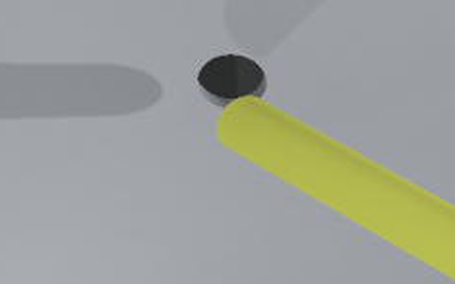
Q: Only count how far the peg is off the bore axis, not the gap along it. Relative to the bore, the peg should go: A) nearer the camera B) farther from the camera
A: A

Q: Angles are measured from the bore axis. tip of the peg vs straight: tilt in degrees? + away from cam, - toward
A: -5°

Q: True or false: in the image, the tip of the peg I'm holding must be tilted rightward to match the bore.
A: True
